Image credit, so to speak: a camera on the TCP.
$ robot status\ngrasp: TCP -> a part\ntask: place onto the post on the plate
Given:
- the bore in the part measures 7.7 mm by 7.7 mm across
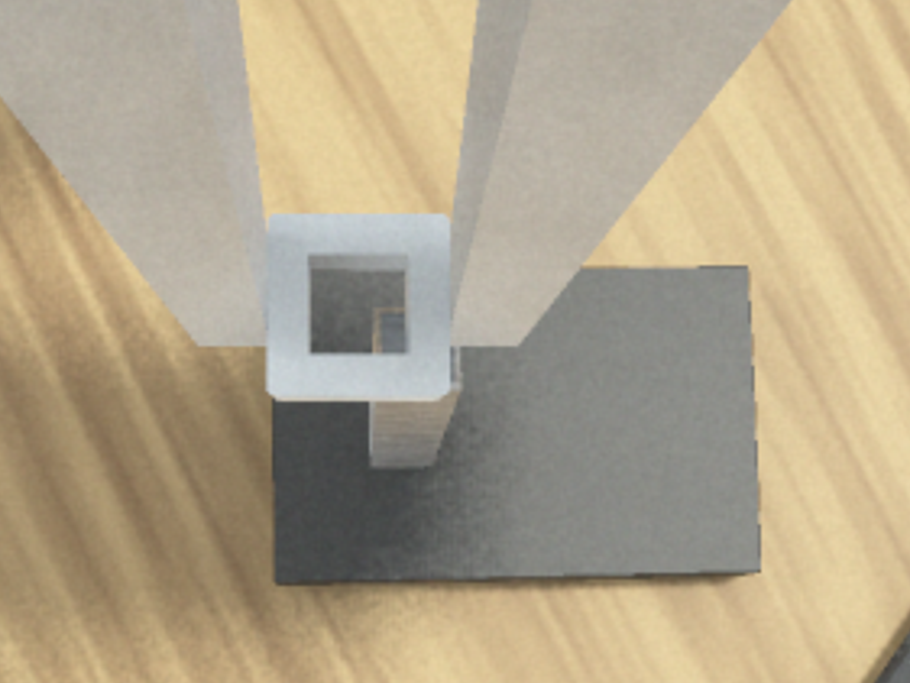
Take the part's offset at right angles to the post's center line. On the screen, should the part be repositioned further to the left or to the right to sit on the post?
It should be repositioned further to the right.
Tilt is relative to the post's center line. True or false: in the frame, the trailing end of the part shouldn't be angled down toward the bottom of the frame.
True
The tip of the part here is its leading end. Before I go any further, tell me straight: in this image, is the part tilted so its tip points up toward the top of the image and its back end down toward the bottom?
Yes
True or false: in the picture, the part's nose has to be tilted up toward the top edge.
False
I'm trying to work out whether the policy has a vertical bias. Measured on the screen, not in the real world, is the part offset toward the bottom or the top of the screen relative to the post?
Top
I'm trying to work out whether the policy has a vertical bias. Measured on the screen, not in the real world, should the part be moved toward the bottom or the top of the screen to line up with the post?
Bottom
